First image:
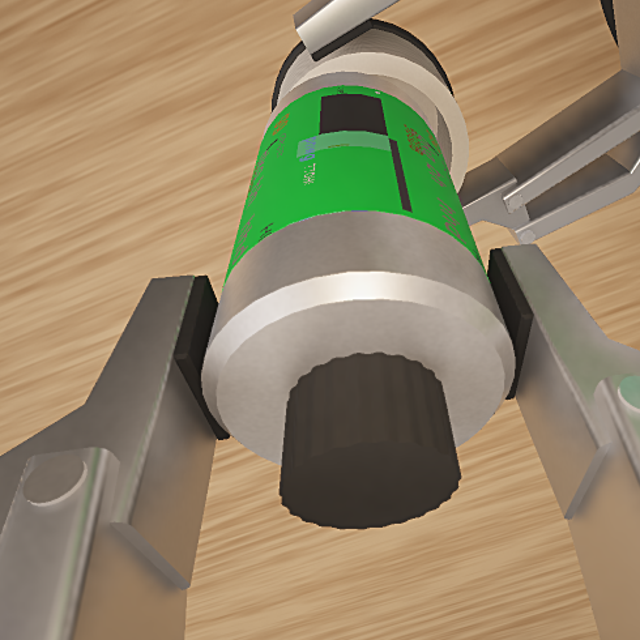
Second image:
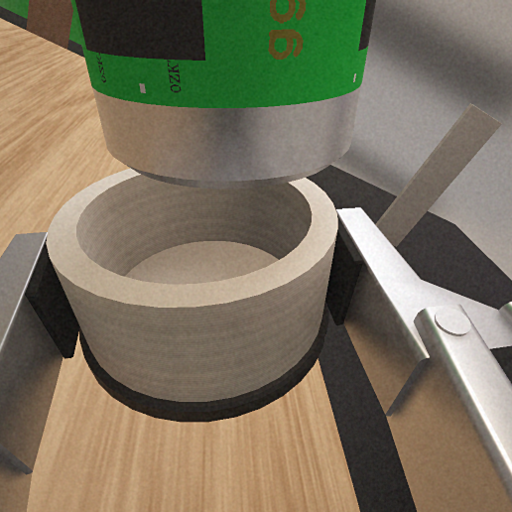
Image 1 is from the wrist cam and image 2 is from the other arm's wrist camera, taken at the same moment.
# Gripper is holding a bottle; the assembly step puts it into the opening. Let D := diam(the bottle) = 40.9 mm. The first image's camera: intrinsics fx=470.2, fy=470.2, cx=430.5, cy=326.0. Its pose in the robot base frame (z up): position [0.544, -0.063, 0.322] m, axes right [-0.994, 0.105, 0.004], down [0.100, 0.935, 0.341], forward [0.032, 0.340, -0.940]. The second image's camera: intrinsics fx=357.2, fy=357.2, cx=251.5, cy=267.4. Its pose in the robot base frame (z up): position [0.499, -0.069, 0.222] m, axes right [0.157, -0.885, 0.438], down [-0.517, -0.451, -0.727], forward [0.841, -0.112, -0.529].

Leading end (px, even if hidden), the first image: (353, 162)
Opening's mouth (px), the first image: (373, 161)
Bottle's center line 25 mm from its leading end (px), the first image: (356, 217)
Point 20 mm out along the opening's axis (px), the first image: (380, 199)
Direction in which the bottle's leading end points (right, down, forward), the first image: [-0.14, -0.69, 0.71]
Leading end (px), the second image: (230, 144)
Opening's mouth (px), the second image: (197, 209)
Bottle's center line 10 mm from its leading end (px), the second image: (228, 81)
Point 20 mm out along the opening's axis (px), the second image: (184, 92)
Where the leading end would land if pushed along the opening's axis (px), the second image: (233, 199)
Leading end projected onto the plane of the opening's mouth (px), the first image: (350, 143)
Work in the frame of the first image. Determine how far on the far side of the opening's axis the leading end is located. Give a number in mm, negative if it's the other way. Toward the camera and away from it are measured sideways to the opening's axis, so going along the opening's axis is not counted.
-5.5
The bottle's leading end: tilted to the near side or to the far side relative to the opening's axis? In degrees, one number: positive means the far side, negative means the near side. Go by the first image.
0
